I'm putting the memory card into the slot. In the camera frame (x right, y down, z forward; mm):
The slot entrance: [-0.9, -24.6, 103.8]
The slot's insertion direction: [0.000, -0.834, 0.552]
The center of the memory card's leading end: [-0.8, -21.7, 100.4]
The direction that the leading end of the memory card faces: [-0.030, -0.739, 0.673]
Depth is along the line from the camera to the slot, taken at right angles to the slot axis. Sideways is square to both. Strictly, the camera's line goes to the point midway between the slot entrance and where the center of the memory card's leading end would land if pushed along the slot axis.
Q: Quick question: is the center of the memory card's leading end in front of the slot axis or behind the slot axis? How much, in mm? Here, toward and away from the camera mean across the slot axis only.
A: in front, 1.2 mm
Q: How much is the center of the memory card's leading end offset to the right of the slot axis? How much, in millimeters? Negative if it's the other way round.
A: 0.0
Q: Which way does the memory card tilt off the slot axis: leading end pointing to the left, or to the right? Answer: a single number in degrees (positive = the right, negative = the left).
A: -2
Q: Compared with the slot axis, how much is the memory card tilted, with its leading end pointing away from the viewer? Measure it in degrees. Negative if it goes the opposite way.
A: 9
